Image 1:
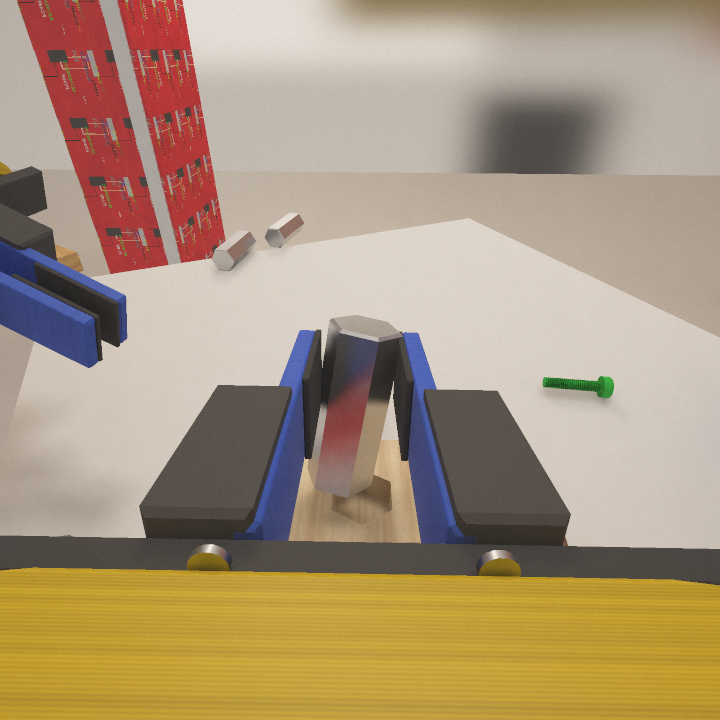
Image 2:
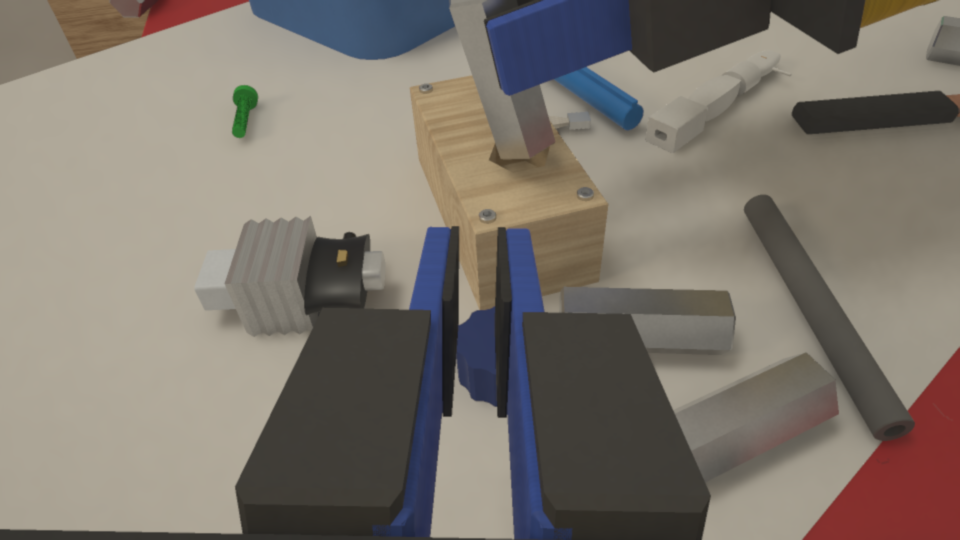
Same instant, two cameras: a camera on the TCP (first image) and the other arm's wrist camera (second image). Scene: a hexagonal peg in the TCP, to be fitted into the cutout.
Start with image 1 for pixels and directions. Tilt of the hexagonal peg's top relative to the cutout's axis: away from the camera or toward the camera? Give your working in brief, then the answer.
If it were straight, the hexagonal peg would be seen about 41° from end-on
It's seen about 54° from end-on
Its top leans 54 - 41 = 13° away from the camera, so its tip points toward the camera
Answer: Away

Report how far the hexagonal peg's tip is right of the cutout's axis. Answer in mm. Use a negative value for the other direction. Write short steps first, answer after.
Tip at (338, 478), cutout at (361, 495)
Gap along the axis ≈ 8.2 mm
Pushed straight in, it lands at (339, 495)
Its miss has a component of 22.5 px left
Scale that way ≈ 3.1 px/mm
Offset = 22.5 / 3.1 = 7.3 mm
Answer: -7.3

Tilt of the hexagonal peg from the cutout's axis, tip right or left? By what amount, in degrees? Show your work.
Tip at (338, 478)
50 mm back along its center line: (366, 327)
If it were straight, that would be at (332, 342)
The difference has a component of 34.8 px right
At about 3.84 px/mm, that's 34.8 / 3.84 = 9.1 mm
Its top leans asin(9.1 / 50) = 10° that way, so its tip points left
Answer: Left, 10°

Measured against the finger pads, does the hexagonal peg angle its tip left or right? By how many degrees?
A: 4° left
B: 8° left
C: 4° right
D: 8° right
B

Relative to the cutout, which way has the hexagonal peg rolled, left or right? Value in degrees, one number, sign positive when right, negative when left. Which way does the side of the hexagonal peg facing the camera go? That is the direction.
17

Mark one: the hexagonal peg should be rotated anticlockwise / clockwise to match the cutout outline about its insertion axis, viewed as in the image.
clockwise

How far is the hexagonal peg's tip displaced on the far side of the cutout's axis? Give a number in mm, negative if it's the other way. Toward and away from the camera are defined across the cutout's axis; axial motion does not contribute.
0.3
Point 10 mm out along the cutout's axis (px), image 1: (361, 474)
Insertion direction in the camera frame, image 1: [0.01, 0.82, 0.57]
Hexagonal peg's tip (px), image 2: (526, 144)
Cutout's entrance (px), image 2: (519, 153)
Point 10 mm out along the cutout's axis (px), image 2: (519, 128)
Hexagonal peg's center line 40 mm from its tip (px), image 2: (490, 25)
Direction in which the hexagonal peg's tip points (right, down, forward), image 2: [0.31, 0.74, 0.60]
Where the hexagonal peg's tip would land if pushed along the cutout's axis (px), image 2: (526, 165)

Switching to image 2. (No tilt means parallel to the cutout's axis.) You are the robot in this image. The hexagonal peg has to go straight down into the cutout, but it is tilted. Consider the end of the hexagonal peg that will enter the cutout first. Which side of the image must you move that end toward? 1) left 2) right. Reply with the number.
1

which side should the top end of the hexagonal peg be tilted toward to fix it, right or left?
right
